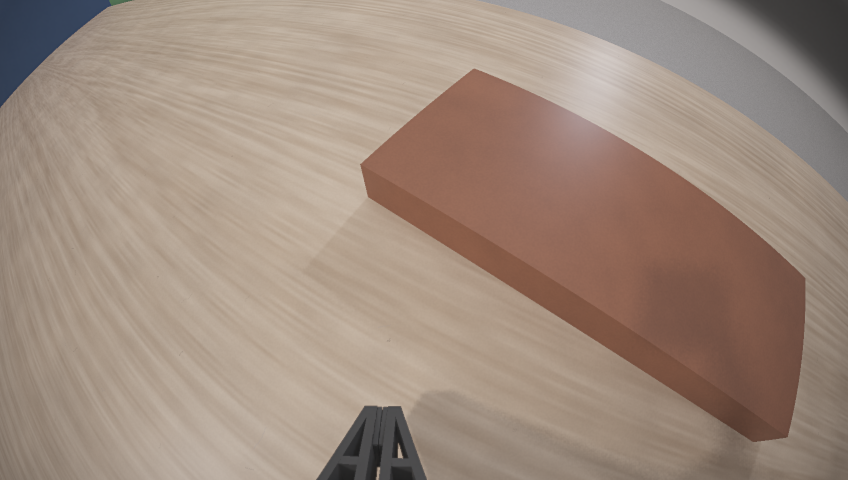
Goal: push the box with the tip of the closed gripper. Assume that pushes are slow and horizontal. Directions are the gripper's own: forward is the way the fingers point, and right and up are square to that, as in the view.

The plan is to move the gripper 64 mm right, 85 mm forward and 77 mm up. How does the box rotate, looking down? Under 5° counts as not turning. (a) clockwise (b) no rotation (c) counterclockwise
a

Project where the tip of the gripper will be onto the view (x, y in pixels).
(534, 133)

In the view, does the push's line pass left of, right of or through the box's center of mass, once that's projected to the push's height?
Left of it

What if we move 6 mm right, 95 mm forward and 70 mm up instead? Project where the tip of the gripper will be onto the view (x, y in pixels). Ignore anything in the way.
(407, 145)
